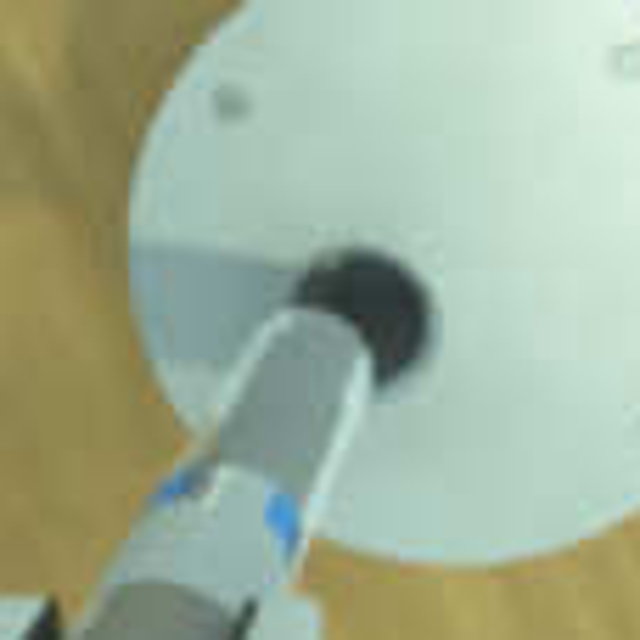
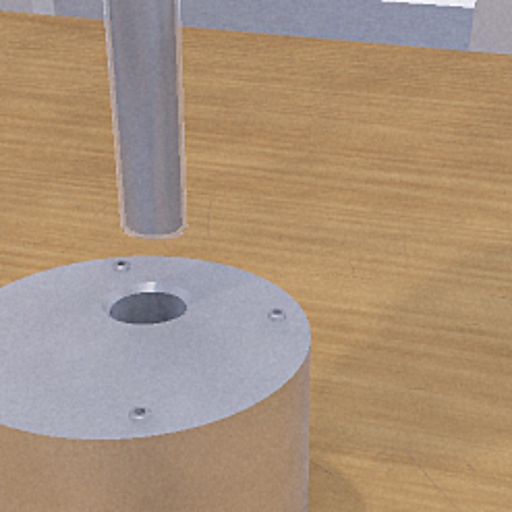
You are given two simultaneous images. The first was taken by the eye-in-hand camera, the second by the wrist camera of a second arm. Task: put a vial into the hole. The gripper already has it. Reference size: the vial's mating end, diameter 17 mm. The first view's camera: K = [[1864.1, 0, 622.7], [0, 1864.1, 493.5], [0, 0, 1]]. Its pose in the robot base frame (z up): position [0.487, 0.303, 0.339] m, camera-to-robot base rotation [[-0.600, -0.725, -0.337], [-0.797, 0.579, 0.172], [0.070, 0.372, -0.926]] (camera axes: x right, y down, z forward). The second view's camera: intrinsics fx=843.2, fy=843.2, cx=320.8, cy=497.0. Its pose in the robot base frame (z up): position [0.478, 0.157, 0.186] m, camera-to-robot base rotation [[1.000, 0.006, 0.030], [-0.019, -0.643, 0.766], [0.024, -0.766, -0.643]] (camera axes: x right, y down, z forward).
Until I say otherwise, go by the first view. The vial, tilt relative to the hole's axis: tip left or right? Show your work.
Tip at [309, 367]
50 mm back along its center line: [238, 508]
If it were straight, that would be at [270, 507]
The difference has a component of 30.9 px left
At about 9.24 px/mm, that's 30.9 / 9.24 = 3.3 mm
Its back end leans asin(3.3 / 50) = 4° that way, so its tip points right
So: Right
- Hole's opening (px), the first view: [356, 327]
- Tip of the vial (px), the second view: [154, 229]
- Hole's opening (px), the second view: [147, 302]
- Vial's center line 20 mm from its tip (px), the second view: [149, 149]
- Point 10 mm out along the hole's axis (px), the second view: [143, 267]
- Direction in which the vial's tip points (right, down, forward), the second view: [-0.06, 0.80, 0.60]
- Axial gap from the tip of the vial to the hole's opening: 18.7 mm
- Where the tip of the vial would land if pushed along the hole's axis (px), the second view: [161, 295]
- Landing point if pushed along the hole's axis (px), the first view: [320, 327]
